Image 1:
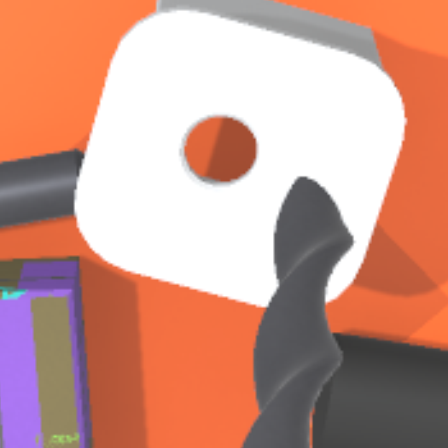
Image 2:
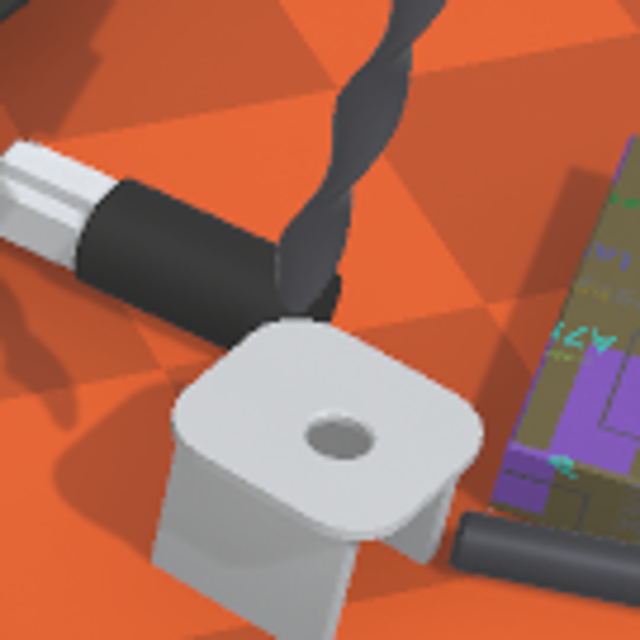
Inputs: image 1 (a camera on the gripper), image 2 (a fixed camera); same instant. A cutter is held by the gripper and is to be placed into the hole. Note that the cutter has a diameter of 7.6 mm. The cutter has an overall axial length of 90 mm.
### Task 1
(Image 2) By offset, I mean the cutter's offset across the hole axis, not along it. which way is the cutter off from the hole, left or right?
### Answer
left

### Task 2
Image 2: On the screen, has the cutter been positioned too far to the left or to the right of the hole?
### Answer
It has been positioned too far to the left.

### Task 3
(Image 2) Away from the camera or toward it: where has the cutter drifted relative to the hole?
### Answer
Away from it

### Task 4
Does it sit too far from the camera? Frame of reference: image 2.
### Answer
Yes.

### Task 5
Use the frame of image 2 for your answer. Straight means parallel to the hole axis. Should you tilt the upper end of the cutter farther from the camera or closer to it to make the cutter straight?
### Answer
closer

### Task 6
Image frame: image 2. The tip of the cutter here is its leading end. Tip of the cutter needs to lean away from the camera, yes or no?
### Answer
Yes

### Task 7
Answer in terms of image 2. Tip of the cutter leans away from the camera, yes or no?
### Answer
No

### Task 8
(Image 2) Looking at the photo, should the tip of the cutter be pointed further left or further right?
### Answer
It should be pointed further right.

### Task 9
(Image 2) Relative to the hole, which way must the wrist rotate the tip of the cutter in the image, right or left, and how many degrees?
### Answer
Right, 8 degrees
